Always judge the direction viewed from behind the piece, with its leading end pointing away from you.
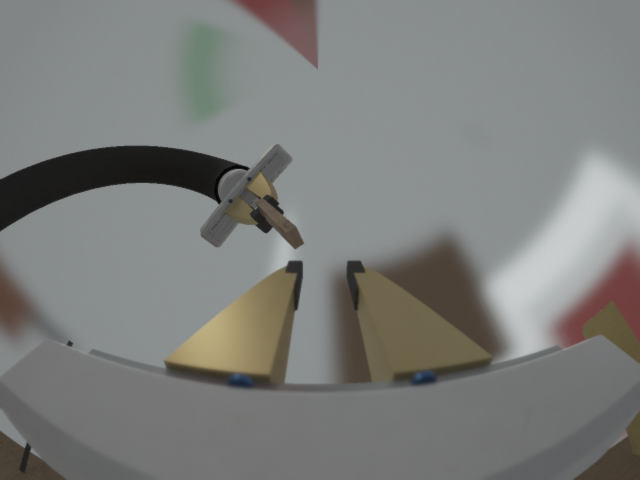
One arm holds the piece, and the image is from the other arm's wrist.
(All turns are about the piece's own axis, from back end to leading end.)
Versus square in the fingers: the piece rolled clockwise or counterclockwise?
Counterclockwise
